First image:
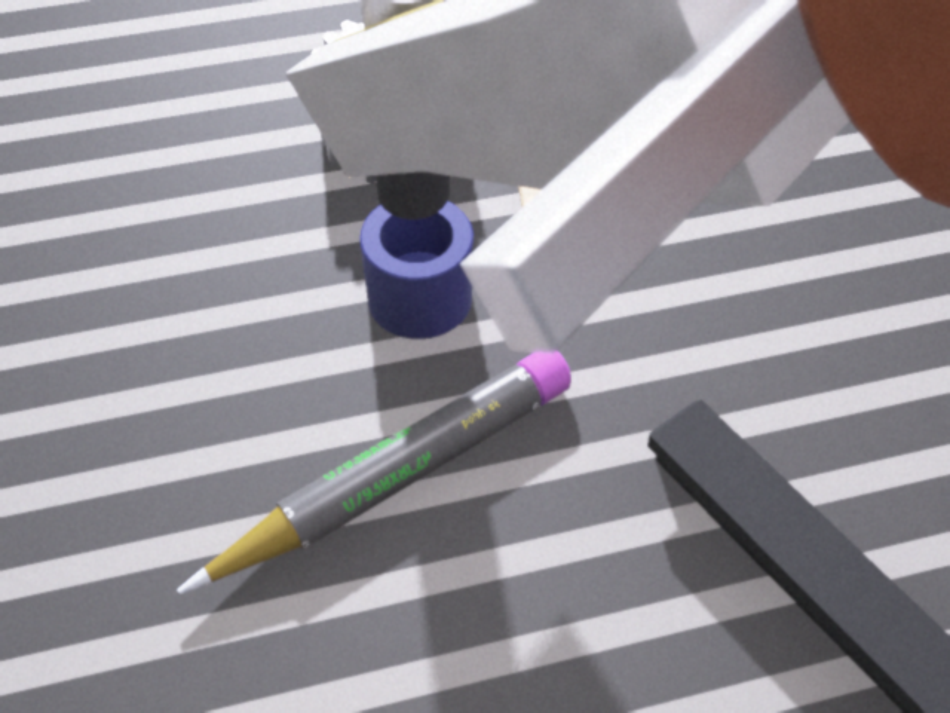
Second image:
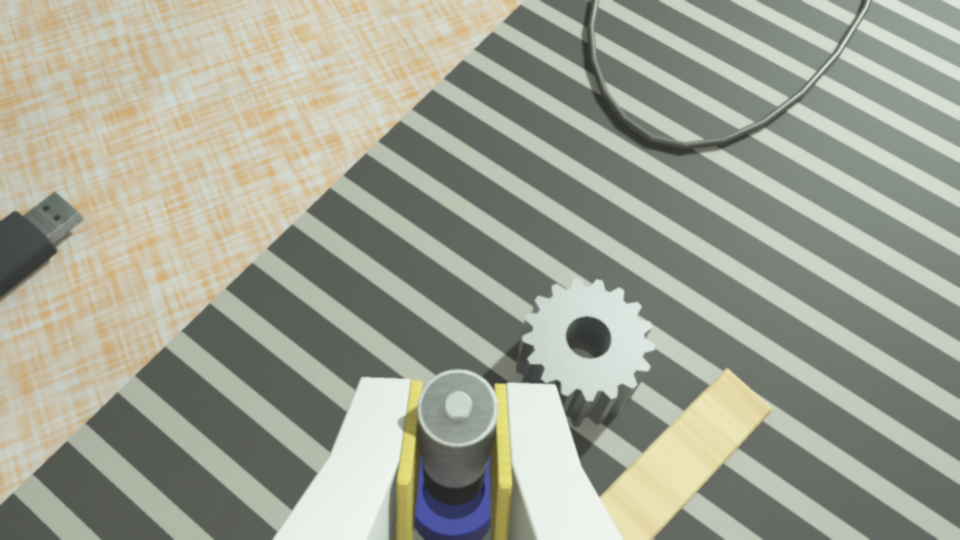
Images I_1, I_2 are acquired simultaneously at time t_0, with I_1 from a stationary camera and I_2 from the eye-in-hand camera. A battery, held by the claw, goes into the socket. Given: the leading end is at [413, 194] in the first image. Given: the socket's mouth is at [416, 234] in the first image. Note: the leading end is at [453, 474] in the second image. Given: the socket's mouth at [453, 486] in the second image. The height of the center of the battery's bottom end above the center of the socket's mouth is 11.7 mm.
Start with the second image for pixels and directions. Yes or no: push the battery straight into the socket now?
Yes. It's lined up and straight, so push it straight in.
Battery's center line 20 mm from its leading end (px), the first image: [409, 117]
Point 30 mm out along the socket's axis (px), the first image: [411, 125]
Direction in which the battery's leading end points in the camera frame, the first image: [-0.01, 0.58, 0.81]
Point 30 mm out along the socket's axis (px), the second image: [454, 454]
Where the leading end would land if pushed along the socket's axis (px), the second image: [453, 485]
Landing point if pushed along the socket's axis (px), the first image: [415, 234]
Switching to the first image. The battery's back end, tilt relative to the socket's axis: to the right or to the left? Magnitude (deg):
0.2 degrees right
